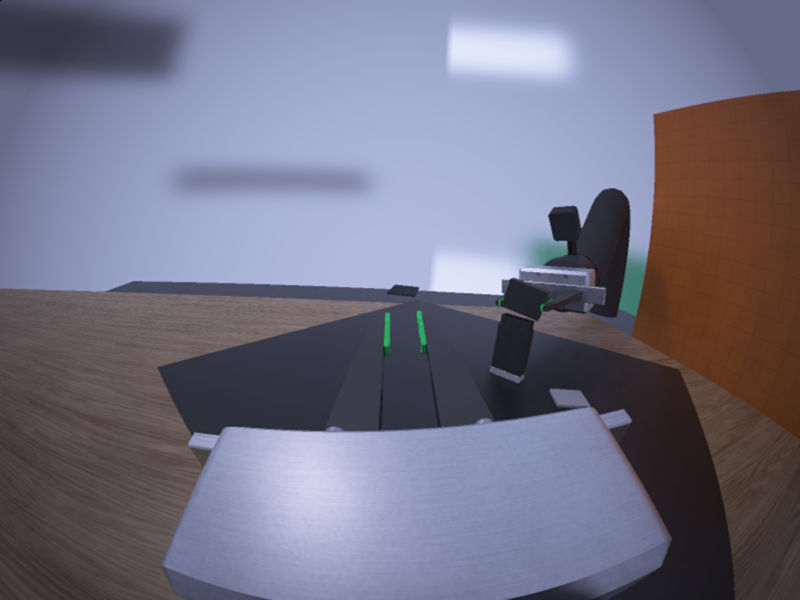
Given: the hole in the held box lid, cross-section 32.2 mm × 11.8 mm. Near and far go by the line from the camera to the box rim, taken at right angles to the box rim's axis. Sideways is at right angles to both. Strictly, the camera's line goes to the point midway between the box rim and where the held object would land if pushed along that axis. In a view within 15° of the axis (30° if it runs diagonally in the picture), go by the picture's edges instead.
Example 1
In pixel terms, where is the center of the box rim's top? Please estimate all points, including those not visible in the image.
(518, 317)

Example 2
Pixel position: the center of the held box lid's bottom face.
(520, 312)

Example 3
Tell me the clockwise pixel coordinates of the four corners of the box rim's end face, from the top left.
(501, 314), (506, 312), (534, 320), (530, 322)

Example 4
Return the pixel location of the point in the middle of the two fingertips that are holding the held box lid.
(519, 305)

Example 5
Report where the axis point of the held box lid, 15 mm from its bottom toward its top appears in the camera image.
(526, 297)

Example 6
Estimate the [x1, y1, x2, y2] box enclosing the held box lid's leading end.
[500, 303, 540, 321]

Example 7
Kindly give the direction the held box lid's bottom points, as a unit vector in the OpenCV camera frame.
[-0.23, 0.92, 0.31]

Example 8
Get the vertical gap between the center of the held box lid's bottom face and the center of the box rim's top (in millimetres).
4.1 mm

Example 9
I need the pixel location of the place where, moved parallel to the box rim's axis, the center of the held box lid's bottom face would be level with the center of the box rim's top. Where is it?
(520, 316)

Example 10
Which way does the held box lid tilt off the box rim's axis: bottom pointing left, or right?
left

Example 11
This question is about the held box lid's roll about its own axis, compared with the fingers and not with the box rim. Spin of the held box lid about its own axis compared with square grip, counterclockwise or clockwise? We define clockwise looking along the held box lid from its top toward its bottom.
counterclockwise

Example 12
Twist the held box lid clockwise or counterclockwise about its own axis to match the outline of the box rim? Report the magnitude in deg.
clockwise, 12°

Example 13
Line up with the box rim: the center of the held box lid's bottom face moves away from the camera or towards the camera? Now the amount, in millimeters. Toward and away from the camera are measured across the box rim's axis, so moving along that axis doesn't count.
Can't tell exactly from this view: probably between 17.0 mm towards and 1.0 mm towards. I'd look again from closer, or from another side.
